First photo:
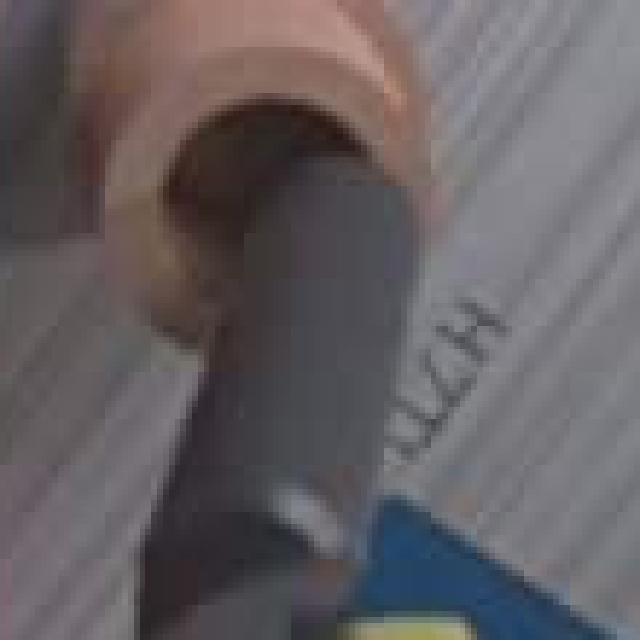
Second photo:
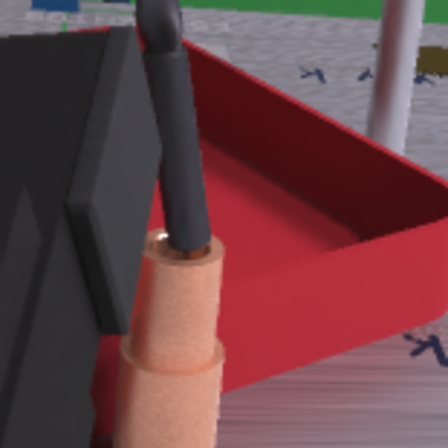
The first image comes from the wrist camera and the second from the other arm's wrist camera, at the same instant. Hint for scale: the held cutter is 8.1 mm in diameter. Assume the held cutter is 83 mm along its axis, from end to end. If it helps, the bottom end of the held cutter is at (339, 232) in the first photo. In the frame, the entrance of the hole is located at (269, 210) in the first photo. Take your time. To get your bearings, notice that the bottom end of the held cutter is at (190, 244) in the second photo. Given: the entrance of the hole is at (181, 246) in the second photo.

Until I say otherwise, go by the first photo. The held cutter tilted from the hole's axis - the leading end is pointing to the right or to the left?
Right
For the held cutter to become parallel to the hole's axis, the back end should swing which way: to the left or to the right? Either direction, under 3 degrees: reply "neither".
Right
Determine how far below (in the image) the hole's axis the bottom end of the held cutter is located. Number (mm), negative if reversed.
0.6
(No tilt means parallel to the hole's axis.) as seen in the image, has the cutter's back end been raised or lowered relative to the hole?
it's been lowered.
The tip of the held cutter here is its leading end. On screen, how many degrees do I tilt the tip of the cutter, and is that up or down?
8°, down
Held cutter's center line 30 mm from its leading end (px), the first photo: (267, 502)
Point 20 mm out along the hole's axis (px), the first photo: (298, 315)
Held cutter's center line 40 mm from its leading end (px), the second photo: (160, 34)
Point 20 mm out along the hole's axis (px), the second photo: (189, 147)
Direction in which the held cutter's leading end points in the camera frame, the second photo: [0.10, 0.93, 0.35]
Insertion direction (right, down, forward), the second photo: [-0.11, 0.92, 0.38]
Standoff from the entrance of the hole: 2.0 mm
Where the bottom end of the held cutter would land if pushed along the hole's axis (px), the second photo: (189, 254)
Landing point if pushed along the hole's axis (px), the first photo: (336, 223)
